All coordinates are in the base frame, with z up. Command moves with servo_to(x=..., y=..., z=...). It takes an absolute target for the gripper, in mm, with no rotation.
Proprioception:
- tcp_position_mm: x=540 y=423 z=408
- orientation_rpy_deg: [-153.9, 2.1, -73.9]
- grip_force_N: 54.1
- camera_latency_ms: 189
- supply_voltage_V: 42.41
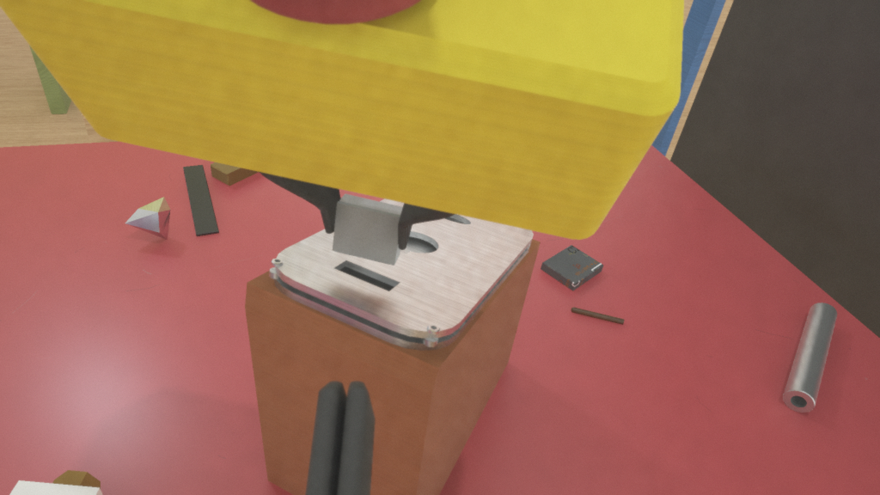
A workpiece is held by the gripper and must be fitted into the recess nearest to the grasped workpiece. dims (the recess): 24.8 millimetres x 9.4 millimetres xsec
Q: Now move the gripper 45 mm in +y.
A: servo_to(x=540, y=468, z=408)
